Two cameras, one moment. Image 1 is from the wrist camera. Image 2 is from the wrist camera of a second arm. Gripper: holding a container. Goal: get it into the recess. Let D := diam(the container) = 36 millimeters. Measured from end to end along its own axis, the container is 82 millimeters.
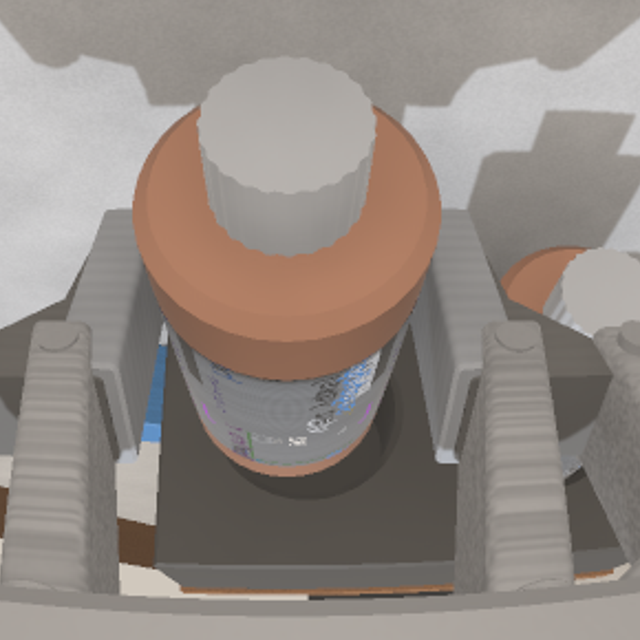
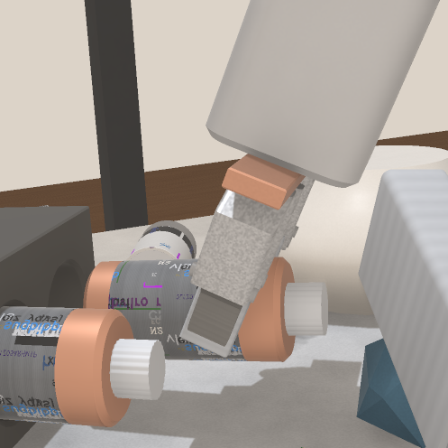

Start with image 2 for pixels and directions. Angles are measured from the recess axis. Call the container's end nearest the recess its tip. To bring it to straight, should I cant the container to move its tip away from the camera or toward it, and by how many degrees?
Tip toward the camera, 2°
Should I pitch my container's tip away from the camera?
No.
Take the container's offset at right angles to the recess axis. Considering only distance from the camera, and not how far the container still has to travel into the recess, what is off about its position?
It is too far from the camera
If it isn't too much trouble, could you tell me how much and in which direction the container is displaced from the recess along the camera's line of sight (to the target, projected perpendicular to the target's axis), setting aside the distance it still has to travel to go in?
3.7 mm away from the camera
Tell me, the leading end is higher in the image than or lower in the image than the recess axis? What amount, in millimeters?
Higher, 1.7 mm
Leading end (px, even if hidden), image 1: (286, 389)
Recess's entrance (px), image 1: (307, 405)
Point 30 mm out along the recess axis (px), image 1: (308, 347)
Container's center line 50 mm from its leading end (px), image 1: (286, 270)
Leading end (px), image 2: (99, 309)
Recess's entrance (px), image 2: (69, 313)
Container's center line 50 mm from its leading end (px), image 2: (231, 309)
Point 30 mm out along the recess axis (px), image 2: (146, 315)
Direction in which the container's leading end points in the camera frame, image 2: [-0.92, 0.02, 0.38]
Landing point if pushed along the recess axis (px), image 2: (73, 308)
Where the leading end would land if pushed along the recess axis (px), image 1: (287, 407)
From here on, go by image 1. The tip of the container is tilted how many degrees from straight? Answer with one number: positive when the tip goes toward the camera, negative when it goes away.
-2°
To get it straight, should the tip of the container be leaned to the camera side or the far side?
Lean it 2° to the camera side.
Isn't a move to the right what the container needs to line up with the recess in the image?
Yes
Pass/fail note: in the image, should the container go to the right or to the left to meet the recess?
To the right
